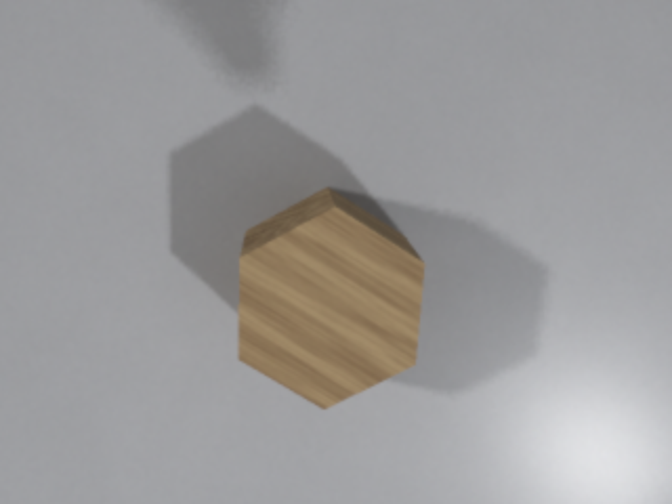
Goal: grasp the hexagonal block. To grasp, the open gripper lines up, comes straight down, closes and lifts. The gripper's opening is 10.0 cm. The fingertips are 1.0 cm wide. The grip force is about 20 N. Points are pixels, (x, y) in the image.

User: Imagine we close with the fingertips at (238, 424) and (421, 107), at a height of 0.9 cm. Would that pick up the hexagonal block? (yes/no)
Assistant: yes
